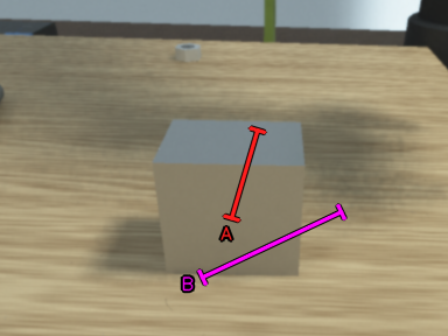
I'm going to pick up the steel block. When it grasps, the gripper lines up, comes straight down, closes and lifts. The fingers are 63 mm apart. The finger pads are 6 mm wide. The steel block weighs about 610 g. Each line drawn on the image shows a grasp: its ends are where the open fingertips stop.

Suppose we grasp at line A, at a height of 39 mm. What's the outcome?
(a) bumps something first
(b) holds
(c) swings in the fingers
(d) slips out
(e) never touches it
b
